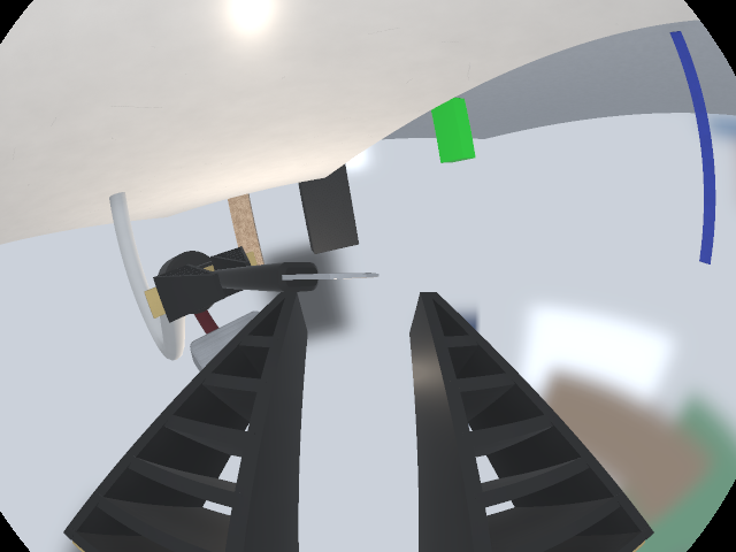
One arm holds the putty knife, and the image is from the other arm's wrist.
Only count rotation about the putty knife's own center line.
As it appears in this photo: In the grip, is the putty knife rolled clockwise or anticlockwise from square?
Clockwise
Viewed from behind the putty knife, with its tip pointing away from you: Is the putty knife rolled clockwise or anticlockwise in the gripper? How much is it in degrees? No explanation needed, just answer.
18° anticlockwise
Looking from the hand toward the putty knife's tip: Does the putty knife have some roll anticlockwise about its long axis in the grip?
Yes
